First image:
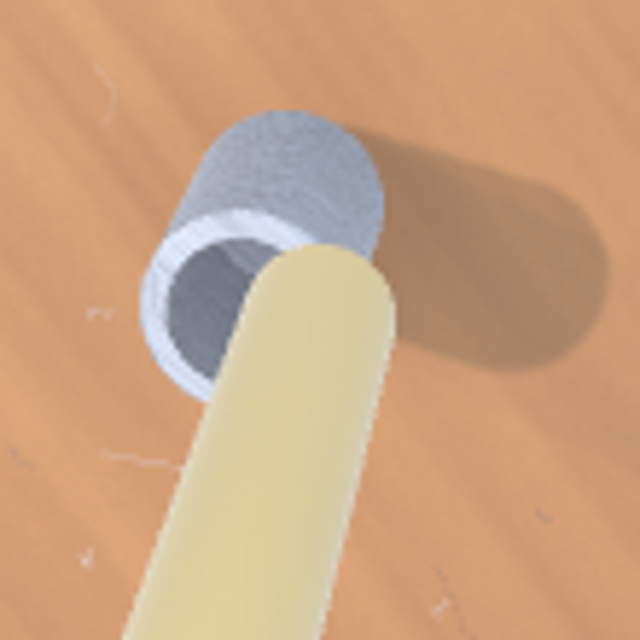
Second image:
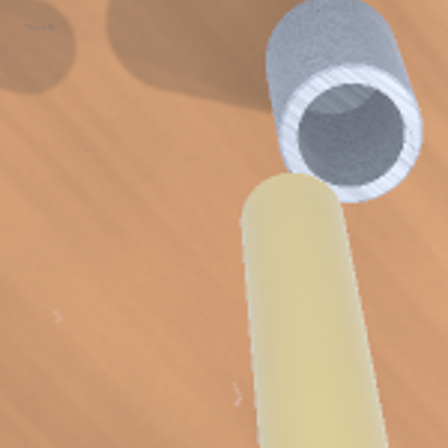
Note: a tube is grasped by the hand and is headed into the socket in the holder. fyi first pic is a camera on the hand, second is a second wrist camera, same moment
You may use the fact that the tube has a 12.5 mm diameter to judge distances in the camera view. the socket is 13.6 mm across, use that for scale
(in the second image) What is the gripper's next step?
Move the tube 9.3 mm to the right and 3.6 mm nearer to the camera. Then push it straight in.
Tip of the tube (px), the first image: (320, 317)
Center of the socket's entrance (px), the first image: (242, 314)
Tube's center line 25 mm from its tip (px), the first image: (284, 434)
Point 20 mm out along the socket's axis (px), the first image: (207, 397)
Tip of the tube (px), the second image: (292, 221)
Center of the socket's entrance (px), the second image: (351, 135)
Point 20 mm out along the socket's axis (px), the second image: (366, 193)
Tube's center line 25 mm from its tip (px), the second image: (303, 303)
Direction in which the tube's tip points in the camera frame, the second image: [-0.06, -0.51, 0.86]
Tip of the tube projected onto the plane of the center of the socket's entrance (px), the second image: (284, 178)
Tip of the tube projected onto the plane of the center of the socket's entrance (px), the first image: (340, 259)
